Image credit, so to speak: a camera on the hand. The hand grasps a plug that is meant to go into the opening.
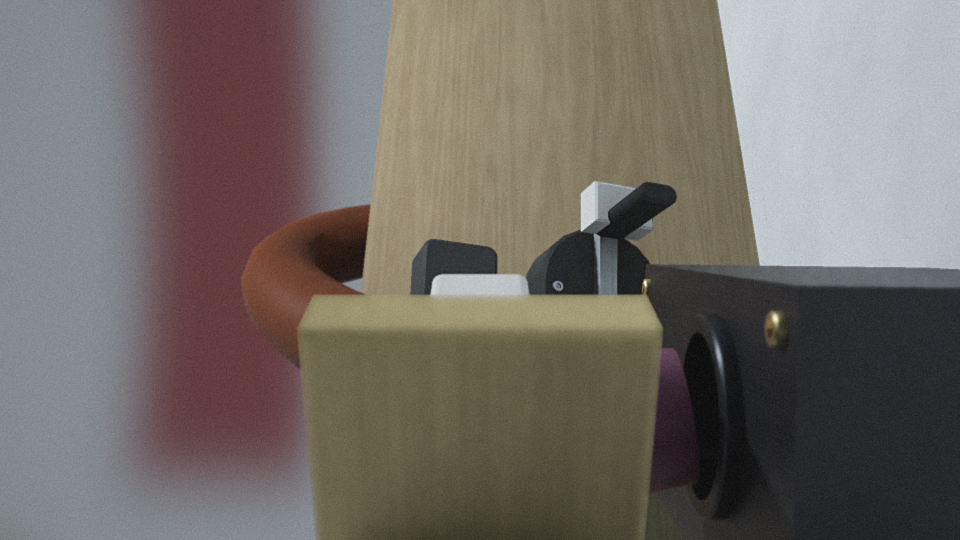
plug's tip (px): [683, 414]
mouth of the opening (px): [698, 414]
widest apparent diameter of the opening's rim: 168 px
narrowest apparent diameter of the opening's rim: 38 px
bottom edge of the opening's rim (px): [700, 499]
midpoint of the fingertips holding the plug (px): [479, 412]
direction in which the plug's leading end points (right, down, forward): [0.99, -0.15, -0.08]
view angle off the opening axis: 77°
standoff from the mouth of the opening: 1.9 mm
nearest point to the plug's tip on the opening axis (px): [685, 414]
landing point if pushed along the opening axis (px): [695, 414]
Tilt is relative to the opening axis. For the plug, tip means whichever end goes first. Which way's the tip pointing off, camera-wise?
Toward the camera.
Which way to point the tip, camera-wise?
Away from the camera.
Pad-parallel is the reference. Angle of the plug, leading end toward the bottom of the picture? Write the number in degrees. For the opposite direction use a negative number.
-10
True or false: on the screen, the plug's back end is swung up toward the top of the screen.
False
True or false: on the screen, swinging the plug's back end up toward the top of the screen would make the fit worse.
False
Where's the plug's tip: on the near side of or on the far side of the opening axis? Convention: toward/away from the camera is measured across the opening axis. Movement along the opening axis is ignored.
far side
